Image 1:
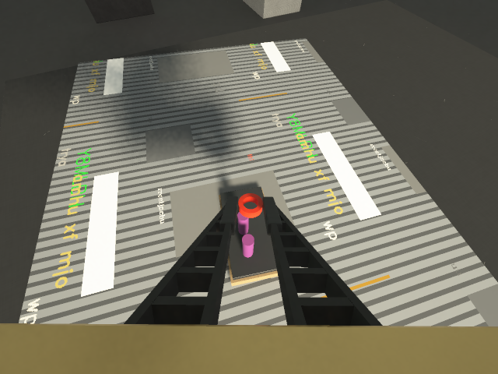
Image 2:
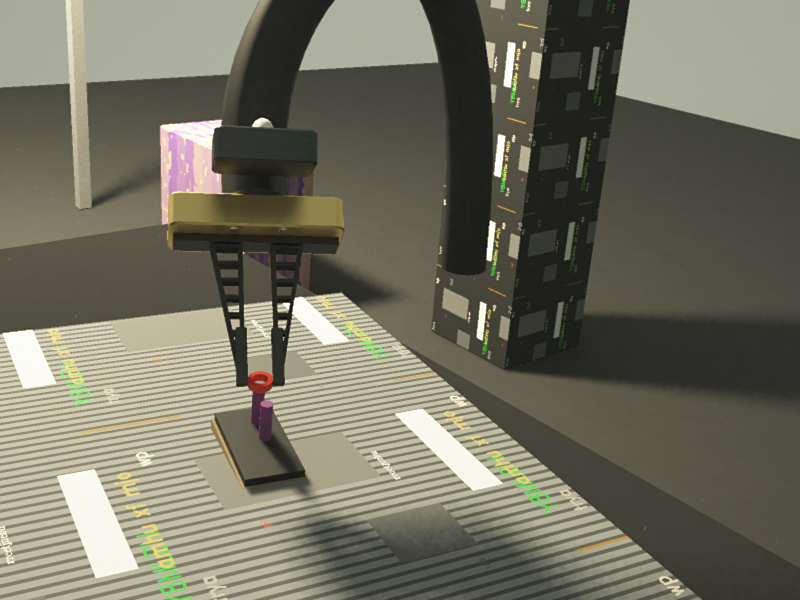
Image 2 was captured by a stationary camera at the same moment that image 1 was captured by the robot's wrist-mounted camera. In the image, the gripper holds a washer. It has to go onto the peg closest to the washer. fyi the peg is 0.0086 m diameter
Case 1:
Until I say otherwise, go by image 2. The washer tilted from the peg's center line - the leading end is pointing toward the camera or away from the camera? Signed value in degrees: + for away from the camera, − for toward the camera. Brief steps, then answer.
Leading end at (260, 385)
10 mm back along its center line: (260, 373)
If it were straight, that would be at (260, 372)
The difference has a component of 0.8 px toward the camera
At about 0.8 px/mm, that's 0.8 / 0.8 = 1.0 mm
Its back end leans asin(1.0 / 10) = 6° that way, so its leading end points away from the camera
Answer: 6
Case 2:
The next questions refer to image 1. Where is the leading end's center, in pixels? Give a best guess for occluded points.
(250, 207)
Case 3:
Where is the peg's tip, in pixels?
(243, 215)
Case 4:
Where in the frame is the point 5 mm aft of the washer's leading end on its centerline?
(250, 203)
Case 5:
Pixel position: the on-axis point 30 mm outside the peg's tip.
(242, 193)
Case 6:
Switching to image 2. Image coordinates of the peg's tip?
(266, 403)
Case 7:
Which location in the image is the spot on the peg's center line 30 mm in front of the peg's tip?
(269, 365)
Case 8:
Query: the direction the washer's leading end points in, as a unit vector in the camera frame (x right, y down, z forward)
[-0.11, 0.83, 0.54]
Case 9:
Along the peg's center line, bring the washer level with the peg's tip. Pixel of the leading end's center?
(259, 403)
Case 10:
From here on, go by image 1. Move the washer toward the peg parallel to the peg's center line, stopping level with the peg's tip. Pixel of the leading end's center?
(249, 216)
